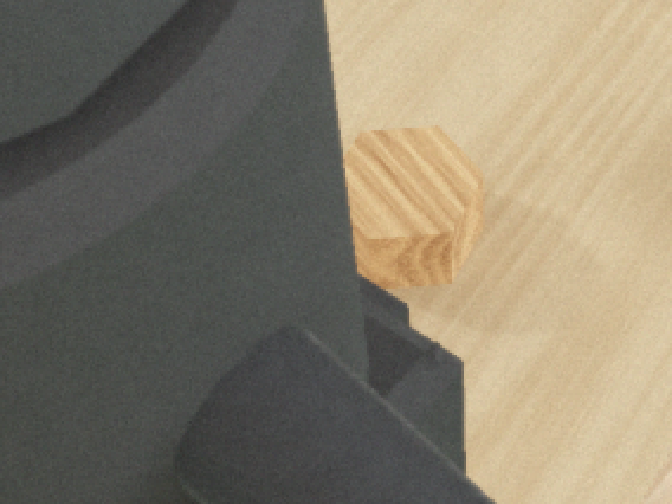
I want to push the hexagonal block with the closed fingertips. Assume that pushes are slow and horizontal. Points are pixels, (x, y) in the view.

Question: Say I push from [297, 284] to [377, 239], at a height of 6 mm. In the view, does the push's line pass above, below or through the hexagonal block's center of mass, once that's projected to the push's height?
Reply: Through it

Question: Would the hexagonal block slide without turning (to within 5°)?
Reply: Yes.
